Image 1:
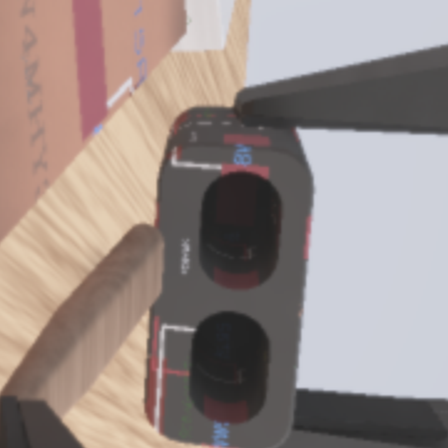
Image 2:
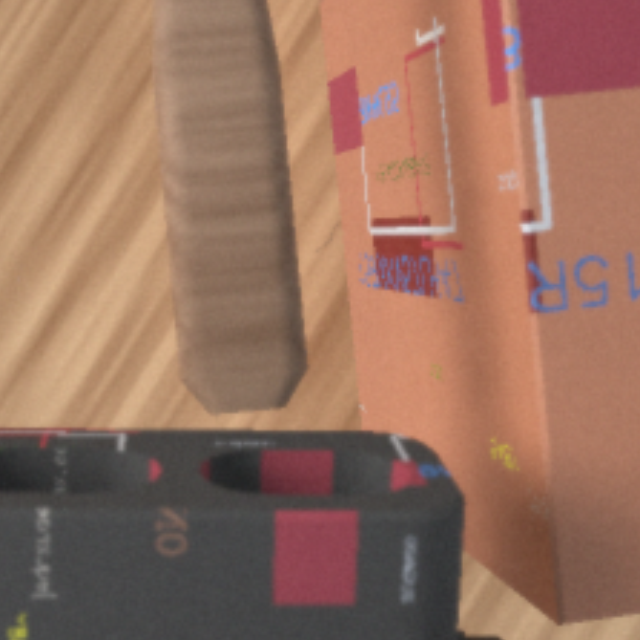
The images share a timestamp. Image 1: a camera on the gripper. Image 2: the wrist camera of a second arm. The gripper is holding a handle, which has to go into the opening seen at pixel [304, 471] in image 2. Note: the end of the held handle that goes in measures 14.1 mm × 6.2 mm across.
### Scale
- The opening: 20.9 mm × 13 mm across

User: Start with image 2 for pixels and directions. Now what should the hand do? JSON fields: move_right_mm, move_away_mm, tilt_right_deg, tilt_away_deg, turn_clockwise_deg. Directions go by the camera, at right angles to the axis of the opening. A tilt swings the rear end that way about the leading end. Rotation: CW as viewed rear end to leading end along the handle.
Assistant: {"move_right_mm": 6.1, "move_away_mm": -13.6, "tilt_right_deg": 7, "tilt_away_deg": -12, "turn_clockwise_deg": 0}
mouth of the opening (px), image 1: x=239, y=231
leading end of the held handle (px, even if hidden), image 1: x=151, y=253
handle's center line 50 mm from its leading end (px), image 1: x=39, y=391
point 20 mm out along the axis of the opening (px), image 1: x=241, y=267
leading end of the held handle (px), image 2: x=247, y=410
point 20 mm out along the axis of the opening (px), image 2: x=311, y=272
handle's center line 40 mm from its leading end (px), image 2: x=214, y=49
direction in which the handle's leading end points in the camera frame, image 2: [0.09, 1.00, -0.03]
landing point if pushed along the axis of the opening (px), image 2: x=247, y=427
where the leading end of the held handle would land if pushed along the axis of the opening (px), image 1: x=152, y=250
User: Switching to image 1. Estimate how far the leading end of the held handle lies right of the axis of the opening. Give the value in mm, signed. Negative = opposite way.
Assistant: -14.0
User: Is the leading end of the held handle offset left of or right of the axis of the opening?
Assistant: left
